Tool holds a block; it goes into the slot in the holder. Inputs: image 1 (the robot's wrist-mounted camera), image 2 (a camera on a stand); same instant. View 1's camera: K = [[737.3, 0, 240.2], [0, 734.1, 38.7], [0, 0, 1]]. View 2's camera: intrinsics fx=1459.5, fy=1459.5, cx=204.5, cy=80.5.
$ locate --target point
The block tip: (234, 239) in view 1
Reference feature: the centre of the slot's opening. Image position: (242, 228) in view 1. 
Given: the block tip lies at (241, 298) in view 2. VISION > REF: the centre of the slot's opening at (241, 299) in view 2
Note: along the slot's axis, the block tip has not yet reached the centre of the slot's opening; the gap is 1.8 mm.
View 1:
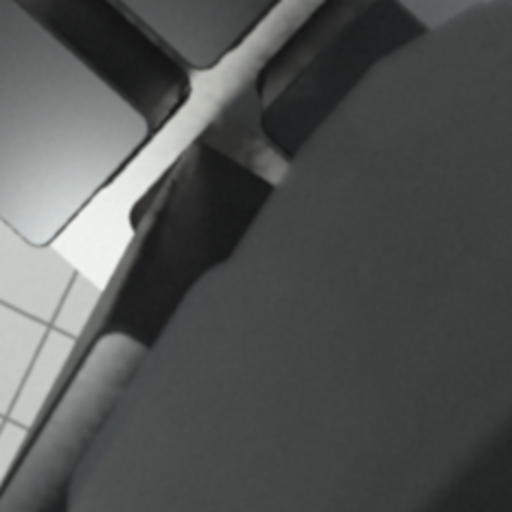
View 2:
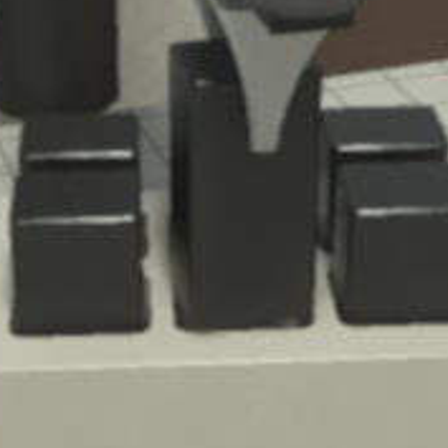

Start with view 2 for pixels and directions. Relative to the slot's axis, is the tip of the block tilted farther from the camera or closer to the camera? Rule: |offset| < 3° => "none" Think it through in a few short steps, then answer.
Tip at (241, 298)
50 mm back along its center line: (243, 148)
If it were straight, that would be at (243, 148)
The difference has a component of 0.0 px closer to the camera
At about 1.57 px/mm, that's 0.0 / 1.57 = 0.0 mm
Its tail end leans asin(0.0 / 50) = 0° that way
Answer: none
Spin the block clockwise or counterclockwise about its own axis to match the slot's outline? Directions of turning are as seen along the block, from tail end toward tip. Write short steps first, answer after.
Across its tip, its midline runs from (182, 306) to (299, 290)
Matched to the slot, that would run from (181, 300) to (302, 296)
So it's rolled about 11° counterclockwise
Answer: clockwise
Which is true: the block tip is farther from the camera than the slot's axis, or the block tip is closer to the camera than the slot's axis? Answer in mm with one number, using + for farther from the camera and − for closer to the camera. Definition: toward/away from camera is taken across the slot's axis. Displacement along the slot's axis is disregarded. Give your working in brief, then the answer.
View 2: tip at (241, 298), slot at (241, 299)
View 1: tip at (234, 239), slot at (242, 228)
Let g be the gap along the axis, d the offset away from view 2's camera, and s the offset to the right in view 2
s ≈ 0.1 mm
In view 2 it looks 0.2 mm out along the axis: 0.84 g + 0.54 d = 0.2
In view 1 it looks 2.5 mm out along the axis: 0.36 g - 0.72 d + 0.59 s = 2.5
Solving: g = 1.8 mm, d = -2.5 mm
Answer: -2.5
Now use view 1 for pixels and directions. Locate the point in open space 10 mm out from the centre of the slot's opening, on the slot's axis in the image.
(240, 246)
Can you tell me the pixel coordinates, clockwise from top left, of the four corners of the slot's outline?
(224, 106), (369, 237), (260, 346), (118, 219)
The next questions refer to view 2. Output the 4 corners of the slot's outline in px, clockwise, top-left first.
(170, 271), (304, 267), (317, 328), (174, 333)
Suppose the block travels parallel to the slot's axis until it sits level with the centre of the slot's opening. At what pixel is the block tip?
(241, 303)
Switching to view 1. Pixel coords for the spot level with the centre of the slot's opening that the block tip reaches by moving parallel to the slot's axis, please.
(234, 236)
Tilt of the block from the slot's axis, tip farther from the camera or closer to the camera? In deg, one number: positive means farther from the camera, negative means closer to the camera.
0
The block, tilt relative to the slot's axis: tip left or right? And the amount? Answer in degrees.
0°
